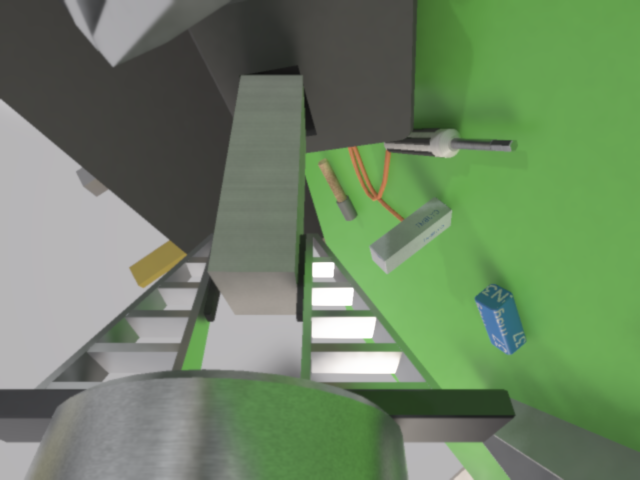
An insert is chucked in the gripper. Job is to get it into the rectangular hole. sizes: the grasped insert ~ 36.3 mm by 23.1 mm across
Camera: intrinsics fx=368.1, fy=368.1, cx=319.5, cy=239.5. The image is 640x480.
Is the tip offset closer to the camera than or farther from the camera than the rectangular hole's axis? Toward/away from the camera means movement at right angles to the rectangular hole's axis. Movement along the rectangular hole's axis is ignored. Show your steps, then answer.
Tip at (276, 113), rectangular hole at (281, 107)
Gap along the axis ≈ 9.7 mm
Pushed straight in, it lands at (278, 98)
Its miss has a component of 9.2 px closer to the camera
Scale that way ≈ 1.86 px/mm
Offset = 9.2 / 1.86 = 4.9 mm
Final answer: Closer
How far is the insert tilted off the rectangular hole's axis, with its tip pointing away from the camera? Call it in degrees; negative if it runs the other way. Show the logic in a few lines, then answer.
Tip at (276, 113)
50 mm back along its center line: (267, 214)
If it were straight, that would be at (268, 214)
The difference has a component of 0.1 px farther from the camera
At about 1.57 px/mm, that's 0.1 / 1.57 = 0.1 mm
Its tail end leans asin(0.1 / 50) = 0° that way
Final answer: 0
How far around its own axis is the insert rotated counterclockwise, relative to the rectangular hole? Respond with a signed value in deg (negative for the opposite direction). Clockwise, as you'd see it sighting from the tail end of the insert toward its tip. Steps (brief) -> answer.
Across its tip, its midline runs from (249, 113) to (304, 114)
Matched to the rectangular hole, that would run from (250, 118) to (303, 109)
So it's rolled about 11° clockwise
Final answer: -11
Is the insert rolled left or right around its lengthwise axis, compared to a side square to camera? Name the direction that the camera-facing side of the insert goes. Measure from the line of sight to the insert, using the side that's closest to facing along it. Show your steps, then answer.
Across its tip, its midline runs from (249, 113) to (304, 114)
Square to the camera, that would run from (248, 110) to (304, 117)
So it's rolled about 10° left
Final answer: Left
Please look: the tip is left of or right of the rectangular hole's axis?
Left
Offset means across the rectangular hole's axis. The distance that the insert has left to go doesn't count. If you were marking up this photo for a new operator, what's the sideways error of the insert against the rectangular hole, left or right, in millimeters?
Left, 1.8 mm
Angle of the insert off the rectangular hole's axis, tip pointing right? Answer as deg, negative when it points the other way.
0
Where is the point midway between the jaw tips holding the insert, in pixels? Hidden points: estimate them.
(265, 238)
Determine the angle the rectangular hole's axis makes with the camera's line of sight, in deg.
41 degrees
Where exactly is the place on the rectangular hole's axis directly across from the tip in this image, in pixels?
(280, 123)
